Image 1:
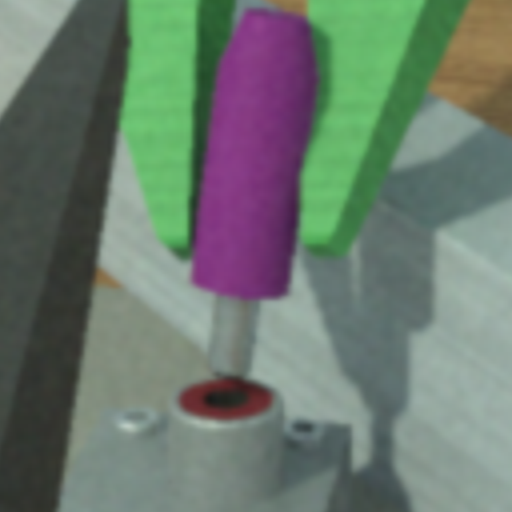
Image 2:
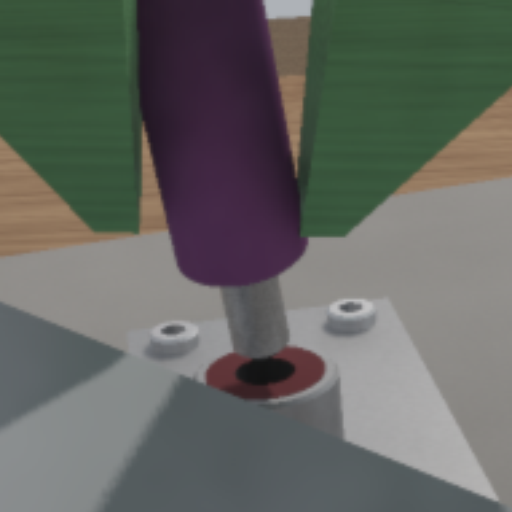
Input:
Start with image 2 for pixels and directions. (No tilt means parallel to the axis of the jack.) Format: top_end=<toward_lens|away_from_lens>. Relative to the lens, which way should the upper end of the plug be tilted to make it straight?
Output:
top_end=away_from_lens

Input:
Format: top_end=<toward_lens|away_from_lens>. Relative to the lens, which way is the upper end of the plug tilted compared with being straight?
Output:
top_end=toward_lens

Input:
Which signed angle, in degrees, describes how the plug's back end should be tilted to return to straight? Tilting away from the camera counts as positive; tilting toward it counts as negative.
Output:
+11°

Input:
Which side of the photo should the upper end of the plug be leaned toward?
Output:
The right.

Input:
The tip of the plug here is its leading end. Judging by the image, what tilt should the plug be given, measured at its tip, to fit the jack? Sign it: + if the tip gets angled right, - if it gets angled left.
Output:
-5°
